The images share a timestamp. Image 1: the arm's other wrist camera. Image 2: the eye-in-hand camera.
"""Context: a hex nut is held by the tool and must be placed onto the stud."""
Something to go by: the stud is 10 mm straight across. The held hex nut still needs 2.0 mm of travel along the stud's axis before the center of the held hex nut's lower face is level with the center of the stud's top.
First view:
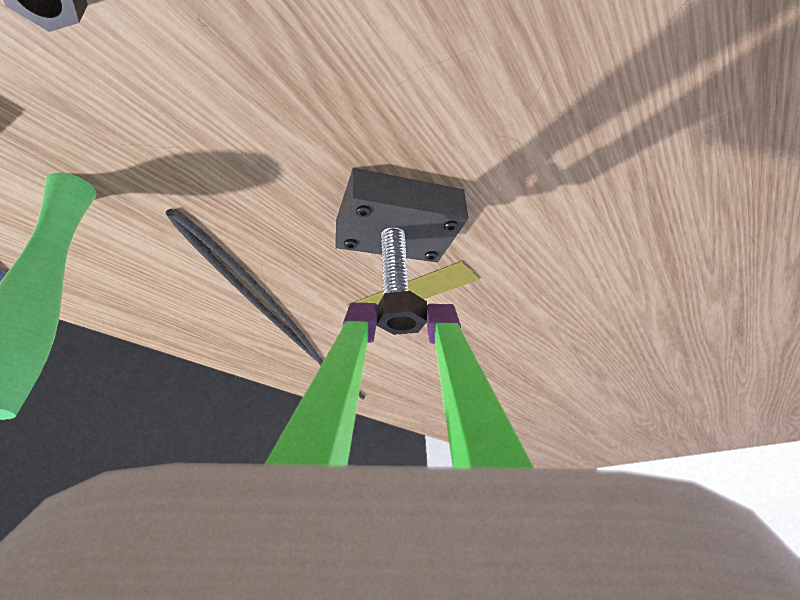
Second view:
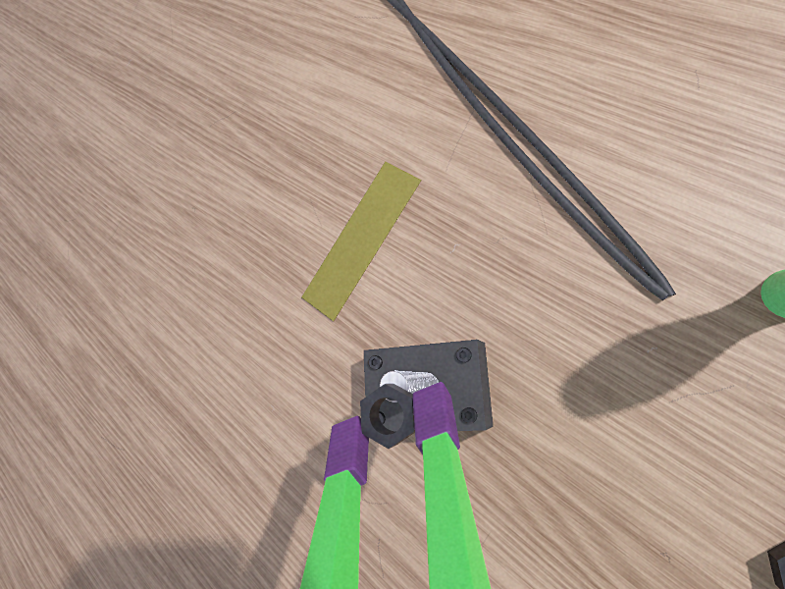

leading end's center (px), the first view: (401, 303)
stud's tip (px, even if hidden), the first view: (397, 308)
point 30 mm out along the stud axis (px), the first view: (401, 384)
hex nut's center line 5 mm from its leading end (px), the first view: (401, 315)
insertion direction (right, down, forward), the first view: [-0.05, -0.87, 0.49]
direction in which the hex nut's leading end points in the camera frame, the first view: [0.01, -0.85, 0.52]
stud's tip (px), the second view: (393, 386)
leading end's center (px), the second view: (395, 413)
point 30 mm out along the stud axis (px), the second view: (350, 387)
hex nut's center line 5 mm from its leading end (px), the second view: (390, 414)
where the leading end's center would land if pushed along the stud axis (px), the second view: (397, 413)
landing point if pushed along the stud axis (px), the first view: (401, 298)
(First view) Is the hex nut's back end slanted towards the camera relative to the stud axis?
yes
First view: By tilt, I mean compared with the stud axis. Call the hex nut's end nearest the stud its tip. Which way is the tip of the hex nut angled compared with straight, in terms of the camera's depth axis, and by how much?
Away from the camera, 2.4°
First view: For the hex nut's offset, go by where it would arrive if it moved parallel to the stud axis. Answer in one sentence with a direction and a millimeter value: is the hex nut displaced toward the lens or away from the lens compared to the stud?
It is displaced 8.1 mm toward the lens.
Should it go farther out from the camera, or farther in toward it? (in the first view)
Farther out from the camera, 8.1 mm.
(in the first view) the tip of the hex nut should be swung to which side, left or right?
left
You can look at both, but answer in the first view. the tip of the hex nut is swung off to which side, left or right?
right
